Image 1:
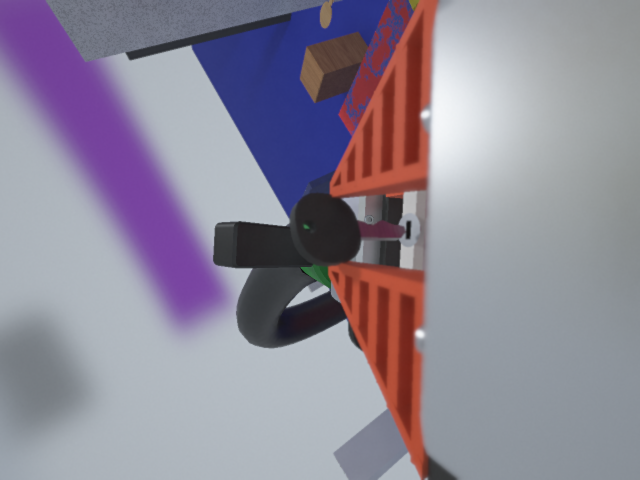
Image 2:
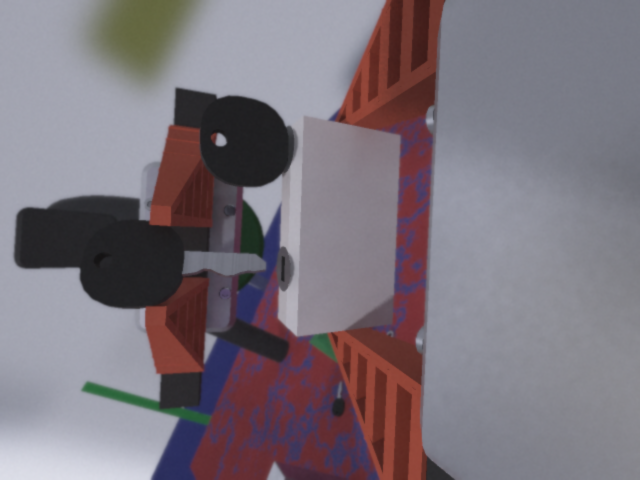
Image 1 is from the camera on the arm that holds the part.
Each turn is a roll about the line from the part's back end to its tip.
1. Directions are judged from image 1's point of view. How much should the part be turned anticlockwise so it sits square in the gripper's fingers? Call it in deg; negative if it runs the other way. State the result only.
-22

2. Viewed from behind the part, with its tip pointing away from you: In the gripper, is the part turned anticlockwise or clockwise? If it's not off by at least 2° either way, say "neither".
anticlockwise
